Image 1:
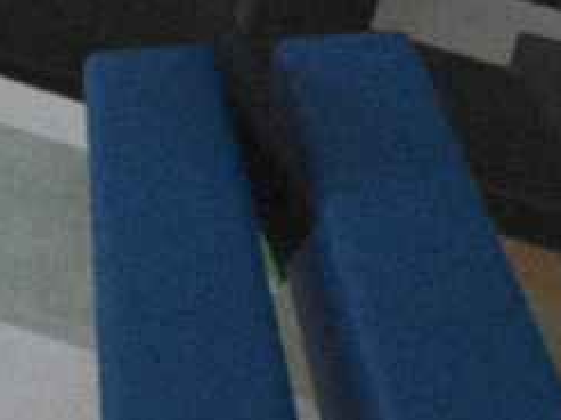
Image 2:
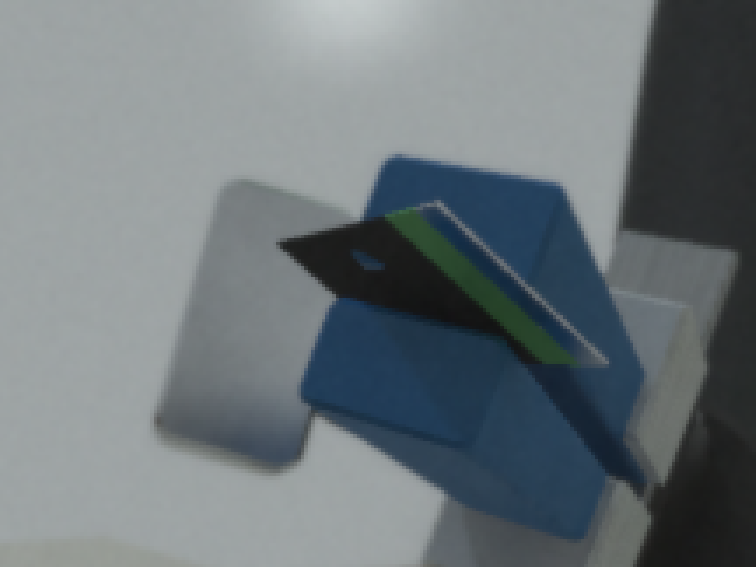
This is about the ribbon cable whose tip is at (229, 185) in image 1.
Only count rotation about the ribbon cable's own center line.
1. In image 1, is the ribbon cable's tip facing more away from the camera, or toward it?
Away
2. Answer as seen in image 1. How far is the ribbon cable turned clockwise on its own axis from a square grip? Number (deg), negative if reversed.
-16
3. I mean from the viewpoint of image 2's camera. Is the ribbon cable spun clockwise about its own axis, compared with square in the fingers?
Yes
